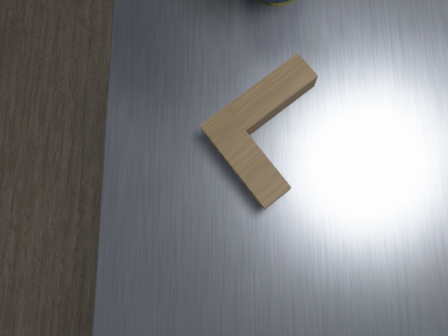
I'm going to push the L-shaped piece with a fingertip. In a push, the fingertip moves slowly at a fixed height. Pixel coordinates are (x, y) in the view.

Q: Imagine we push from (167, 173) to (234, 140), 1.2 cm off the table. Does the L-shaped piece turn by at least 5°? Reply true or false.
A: false
